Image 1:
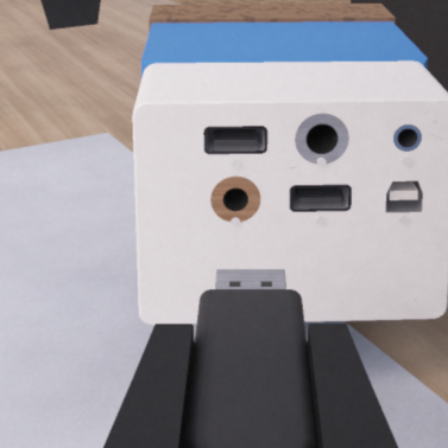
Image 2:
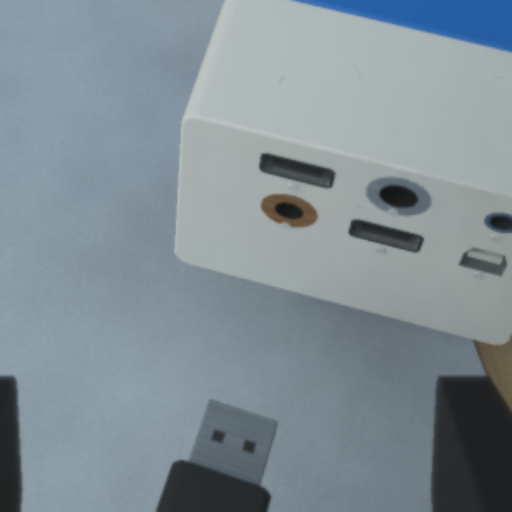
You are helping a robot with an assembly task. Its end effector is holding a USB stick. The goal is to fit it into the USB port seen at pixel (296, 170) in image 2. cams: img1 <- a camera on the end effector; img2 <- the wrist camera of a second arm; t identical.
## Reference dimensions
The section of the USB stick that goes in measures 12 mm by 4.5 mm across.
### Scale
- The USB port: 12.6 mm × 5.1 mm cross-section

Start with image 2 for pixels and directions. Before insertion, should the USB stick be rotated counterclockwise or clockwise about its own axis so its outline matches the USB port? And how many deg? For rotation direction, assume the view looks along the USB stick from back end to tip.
0°
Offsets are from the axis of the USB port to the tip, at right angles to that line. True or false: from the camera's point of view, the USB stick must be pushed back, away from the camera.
False
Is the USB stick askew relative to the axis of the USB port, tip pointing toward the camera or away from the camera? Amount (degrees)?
0°
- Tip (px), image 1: (250,279)
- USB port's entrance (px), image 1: (235,140)
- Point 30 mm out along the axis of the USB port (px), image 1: (240,195)
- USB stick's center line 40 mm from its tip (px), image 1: (250,429)
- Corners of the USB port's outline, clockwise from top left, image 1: (206,129), (264,128), (264,150), (207,151)
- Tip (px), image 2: (242,414)
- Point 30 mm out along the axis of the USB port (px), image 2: (258,315)
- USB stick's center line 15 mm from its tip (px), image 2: (215,501)
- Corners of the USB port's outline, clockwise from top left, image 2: (264,154), (332,171), (328,186), (262,169)
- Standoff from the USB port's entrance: 42.9 mm
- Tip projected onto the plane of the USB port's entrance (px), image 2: (297,202)
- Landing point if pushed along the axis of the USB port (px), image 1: (241,184)
